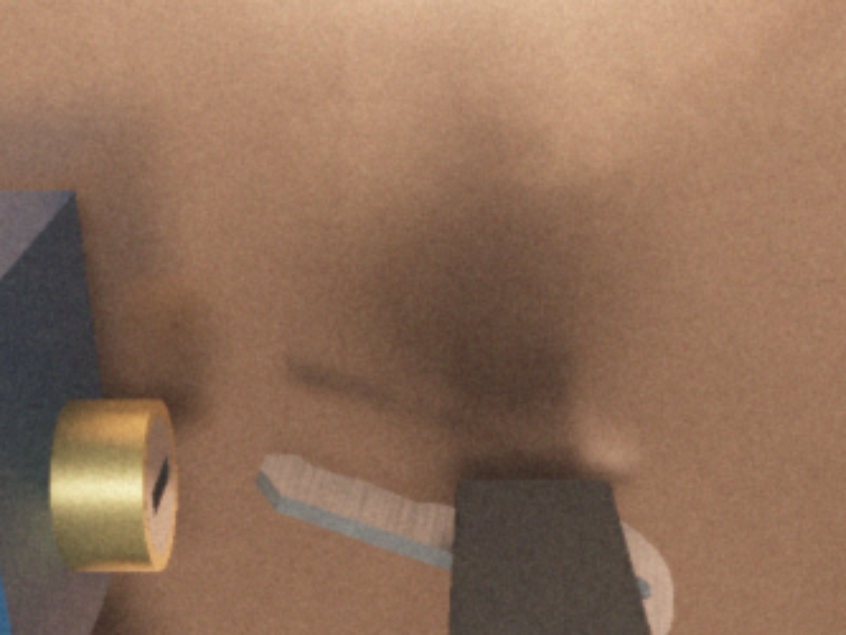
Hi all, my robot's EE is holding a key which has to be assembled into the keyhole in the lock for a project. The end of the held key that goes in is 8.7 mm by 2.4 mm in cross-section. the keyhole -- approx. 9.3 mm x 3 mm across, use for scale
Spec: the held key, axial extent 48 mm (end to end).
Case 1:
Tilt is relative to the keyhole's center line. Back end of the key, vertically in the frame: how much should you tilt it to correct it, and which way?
19°, up

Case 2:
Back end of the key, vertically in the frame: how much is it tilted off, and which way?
19°, down

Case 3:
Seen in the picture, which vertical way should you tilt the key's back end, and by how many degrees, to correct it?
Up, 19°

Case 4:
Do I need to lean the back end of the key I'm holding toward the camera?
Yes.

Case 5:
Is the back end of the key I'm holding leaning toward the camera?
No.

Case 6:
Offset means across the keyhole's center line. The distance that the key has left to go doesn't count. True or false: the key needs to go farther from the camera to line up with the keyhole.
False

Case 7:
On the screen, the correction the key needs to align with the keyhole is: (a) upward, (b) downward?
(b) downward

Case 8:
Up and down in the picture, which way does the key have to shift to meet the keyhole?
Down
